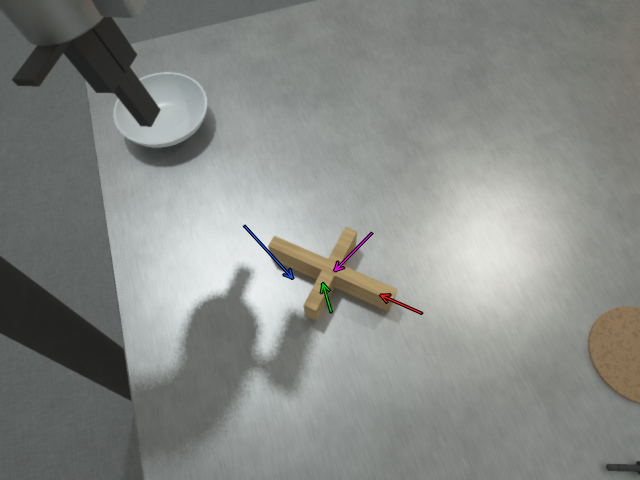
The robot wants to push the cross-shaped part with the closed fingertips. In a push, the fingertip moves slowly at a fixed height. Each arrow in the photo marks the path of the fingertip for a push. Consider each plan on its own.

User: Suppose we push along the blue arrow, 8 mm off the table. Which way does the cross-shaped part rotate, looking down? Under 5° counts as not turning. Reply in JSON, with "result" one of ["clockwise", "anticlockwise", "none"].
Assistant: {"result": "anticlockwise"}

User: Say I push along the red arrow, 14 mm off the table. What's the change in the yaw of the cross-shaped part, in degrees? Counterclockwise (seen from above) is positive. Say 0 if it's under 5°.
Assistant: 0

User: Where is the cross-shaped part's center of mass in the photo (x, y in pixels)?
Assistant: [331, 273]
